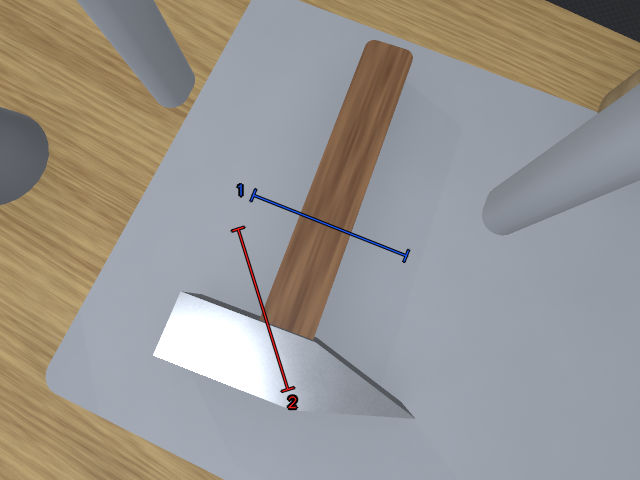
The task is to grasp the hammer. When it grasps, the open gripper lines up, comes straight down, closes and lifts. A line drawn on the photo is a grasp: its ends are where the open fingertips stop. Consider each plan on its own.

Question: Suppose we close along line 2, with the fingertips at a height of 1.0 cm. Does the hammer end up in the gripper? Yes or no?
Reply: No

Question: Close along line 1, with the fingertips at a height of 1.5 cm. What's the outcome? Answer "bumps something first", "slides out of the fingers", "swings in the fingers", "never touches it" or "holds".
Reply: swings in the fingers
